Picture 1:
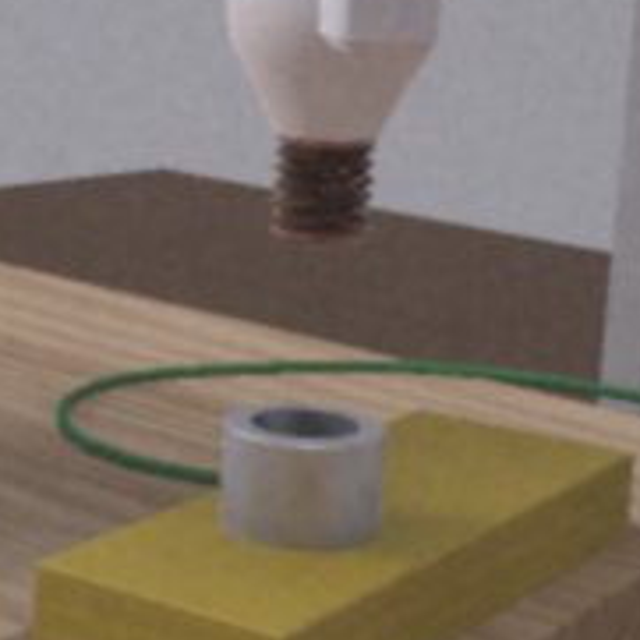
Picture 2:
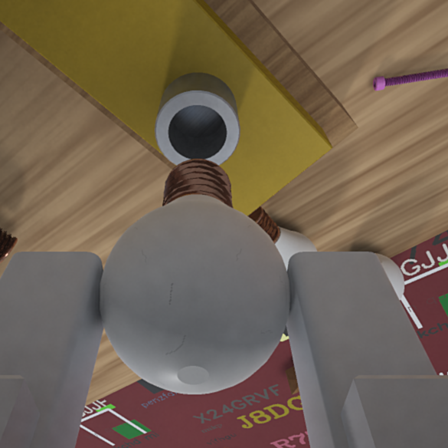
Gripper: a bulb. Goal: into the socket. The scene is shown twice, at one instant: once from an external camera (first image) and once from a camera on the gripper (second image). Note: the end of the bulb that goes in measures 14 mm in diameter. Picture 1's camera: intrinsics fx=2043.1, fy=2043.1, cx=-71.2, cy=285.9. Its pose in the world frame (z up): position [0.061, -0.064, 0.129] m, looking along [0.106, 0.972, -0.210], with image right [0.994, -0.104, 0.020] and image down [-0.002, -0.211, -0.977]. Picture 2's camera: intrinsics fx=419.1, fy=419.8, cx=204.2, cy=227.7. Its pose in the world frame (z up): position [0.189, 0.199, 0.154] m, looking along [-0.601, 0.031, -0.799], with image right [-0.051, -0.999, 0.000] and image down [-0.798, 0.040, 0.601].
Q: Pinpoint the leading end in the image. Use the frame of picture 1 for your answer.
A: (319, 235)
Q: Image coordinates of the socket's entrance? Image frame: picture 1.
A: (305, 423)
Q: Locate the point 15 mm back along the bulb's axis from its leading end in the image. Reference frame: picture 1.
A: (326, 126)
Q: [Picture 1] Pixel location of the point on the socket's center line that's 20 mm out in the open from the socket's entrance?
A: (313, 283)
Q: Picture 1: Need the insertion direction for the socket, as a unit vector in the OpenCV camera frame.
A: [-0.02, 0.98, 0.21]
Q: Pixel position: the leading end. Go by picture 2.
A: (198, 186)
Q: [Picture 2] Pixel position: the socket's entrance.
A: (197, 133)
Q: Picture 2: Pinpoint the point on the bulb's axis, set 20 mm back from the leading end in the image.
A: (196, 247)
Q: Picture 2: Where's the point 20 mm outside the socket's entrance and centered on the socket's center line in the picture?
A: (196, 171)
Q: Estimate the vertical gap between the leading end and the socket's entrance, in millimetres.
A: 27 mm
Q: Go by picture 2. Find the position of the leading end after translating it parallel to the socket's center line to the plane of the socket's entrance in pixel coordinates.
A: (199, 132)
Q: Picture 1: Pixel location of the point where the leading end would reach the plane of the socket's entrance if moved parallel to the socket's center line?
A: (308, 424)
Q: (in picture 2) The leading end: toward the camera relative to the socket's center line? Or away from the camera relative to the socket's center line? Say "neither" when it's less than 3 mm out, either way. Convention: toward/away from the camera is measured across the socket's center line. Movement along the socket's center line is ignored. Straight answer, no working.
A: neither
